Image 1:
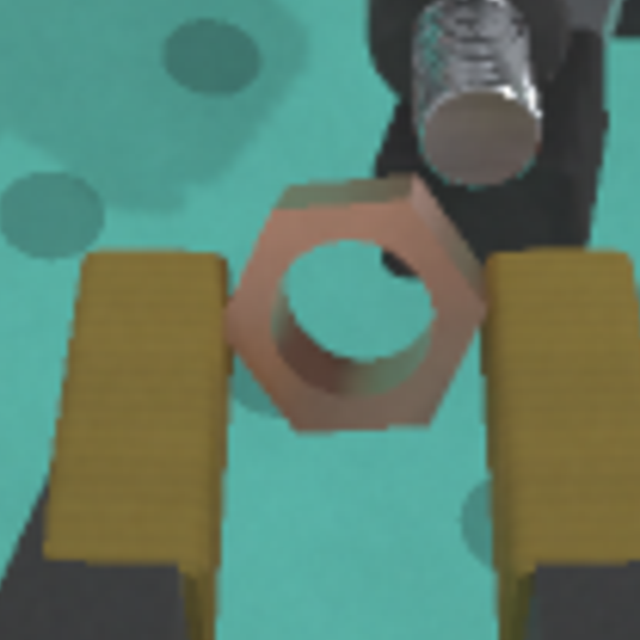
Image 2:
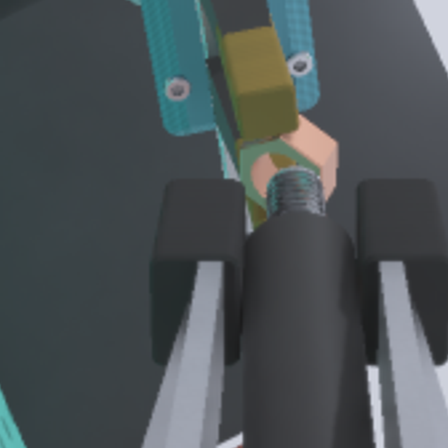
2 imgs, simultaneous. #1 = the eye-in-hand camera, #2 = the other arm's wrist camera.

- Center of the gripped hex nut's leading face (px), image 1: (363, 286)
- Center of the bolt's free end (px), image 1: (480, 138)
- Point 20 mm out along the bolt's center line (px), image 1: (502, 343)
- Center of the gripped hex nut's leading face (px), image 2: (279, 179)
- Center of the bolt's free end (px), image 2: (294, 188)
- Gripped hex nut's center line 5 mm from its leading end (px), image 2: (291, 161)
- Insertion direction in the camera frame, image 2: [0.04, 0.44, -0.90]
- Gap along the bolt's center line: 11.6 mm
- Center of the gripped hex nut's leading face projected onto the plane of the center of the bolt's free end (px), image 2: (281, 233)
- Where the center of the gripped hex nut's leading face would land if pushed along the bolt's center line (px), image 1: (362, 173)
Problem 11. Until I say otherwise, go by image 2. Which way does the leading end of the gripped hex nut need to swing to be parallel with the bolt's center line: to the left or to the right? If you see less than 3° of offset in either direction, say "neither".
Right
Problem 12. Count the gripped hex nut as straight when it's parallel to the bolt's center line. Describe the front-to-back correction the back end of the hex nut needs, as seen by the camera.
Leaning toward the camera
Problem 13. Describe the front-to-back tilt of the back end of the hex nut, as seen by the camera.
Leaning away from the camera
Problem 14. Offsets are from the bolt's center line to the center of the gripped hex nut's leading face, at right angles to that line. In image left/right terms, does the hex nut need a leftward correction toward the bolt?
No
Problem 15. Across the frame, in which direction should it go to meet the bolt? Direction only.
right
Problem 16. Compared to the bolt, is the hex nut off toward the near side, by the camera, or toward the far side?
Toward the far side, 7.6 mm.
